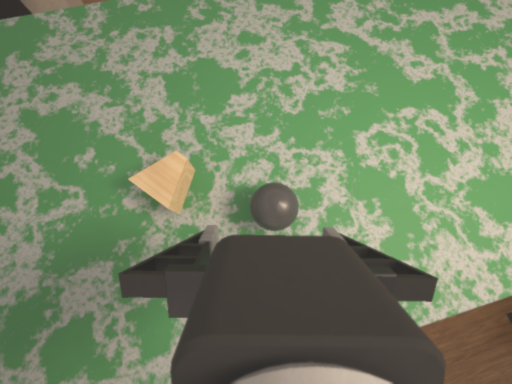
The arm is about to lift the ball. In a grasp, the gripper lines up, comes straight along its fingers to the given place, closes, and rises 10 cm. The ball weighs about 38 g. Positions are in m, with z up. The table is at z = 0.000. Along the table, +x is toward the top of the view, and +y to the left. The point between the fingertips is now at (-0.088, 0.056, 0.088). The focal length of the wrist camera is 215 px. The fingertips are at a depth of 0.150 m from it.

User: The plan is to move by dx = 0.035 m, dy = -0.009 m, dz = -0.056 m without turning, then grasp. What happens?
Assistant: It's held firmly, and lifts cleanly.

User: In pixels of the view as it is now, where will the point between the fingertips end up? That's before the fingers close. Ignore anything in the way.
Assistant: (274, 203)

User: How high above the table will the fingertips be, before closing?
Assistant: 0.032 m
